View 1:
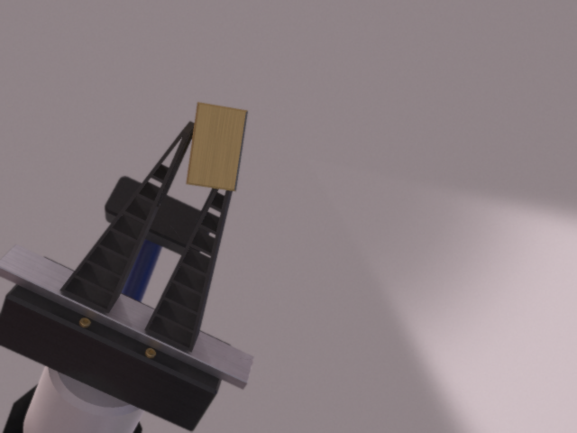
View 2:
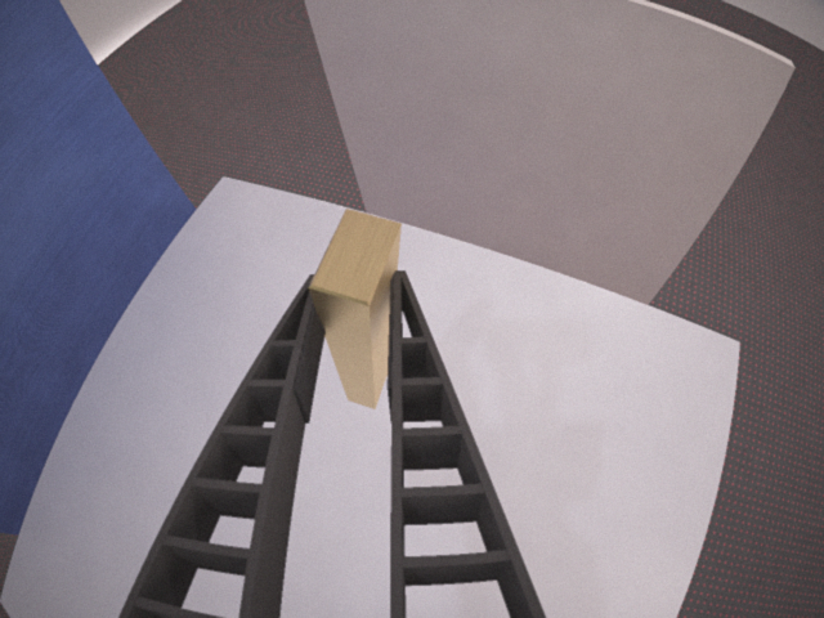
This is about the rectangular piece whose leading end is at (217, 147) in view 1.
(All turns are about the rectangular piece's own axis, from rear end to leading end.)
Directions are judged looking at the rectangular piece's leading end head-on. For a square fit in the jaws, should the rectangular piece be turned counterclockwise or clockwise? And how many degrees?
18 degrees clockwise
